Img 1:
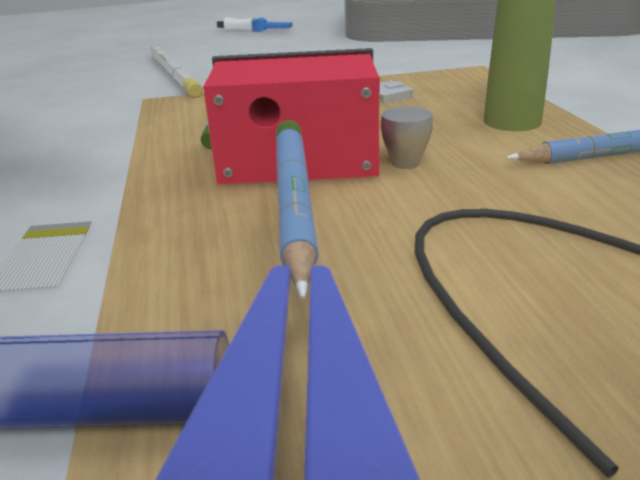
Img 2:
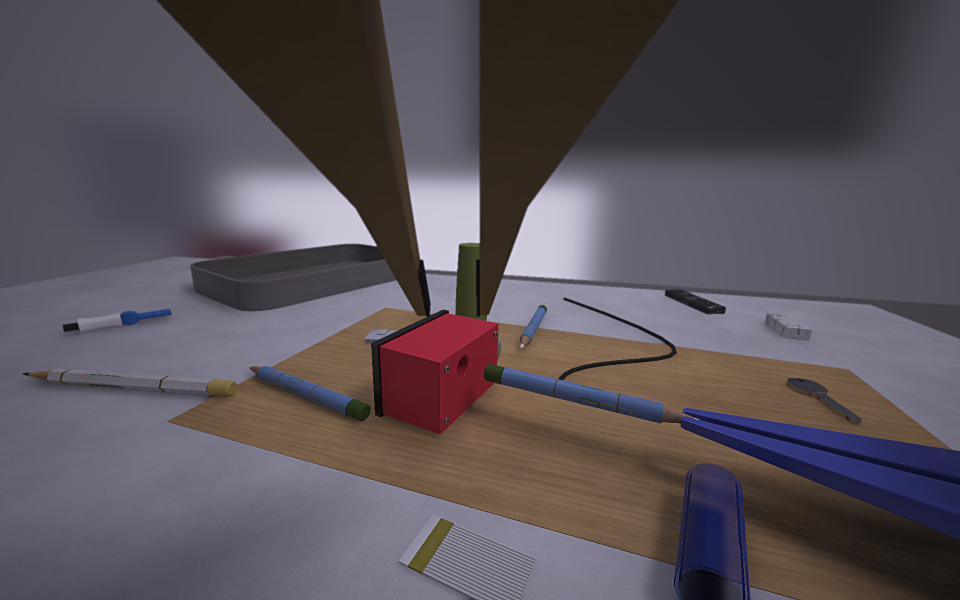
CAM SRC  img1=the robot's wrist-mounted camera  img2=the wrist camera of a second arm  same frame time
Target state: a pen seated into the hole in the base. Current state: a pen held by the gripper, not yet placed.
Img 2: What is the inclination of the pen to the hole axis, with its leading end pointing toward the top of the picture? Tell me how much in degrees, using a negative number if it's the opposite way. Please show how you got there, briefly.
Leading end at (486, 372)
50 mm back along its center line: (573, 392)
If it were straight, that would be at (572, 394)
The difference has a component of 2.5 px toward the top of the picture
At about 1.96 px/mm, that's 2.5 / 1.96 = 1.3 mm
Its rear end leans asin(1.3 / 50) = 1° that way, so its leading end points toward the bottom of the picture
So: -1
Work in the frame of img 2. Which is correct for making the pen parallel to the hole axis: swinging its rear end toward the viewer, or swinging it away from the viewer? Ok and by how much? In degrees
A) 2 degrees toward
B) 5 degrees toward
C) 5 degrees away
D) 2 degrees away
A
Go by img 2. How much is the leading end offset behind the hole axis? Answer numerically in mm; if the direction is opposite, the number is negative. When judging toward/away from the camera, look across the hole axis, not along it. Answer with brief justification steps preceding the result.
Img 2: leading end at (486, 372), hole at (462, 366)
Img 1: leading end at (288, 131), hole at (264, 112)
Let g be the gap along the axis, d the offset away from img 2's camera, and s the offset downward in img 2
s ≈ -0.4 mm
In img 2 it looks 13.9 mm out along the axis: 0.89 g + 0.45 d = 13.9
In img 1 it looks 10.2 mm across the axis (right is positive): 0.97 d - 0.26 s = 10.2
Solving: g = 10.4 mm, d = 10.4 mm
So: 10.4
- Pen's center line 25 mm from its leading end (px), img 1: (290, 155)
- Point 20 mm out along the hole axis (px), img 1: (261, 129)
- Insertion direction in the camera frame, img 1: [-0.03, -0.49, 0.87]
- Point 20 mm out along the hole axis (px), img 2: (494, 375)
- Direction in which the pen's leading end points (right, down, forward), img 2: [-0.90, -0.14, 0.40]
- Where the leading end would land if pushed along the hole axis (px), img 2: (470, 367)
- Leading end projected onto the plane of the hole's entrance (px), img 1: (289, 122)
